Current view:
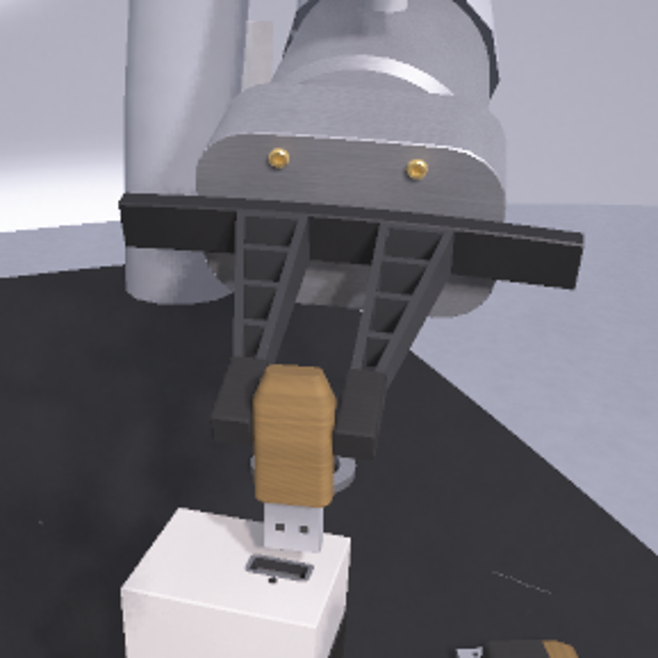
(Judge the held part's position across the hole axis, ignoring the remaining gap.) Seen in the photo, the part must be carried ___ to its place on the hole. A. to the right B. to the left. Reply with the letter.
B

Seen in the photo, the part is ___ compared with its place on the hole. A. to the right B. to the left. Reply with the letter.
A

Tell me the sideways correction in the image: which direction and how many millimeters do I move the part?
Left, 3.0 mm

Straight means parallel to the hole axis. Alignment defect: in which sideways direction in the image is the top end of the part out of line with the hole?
Left

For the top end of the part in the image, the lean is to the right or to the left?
left

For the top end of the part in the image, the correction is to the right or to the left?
right
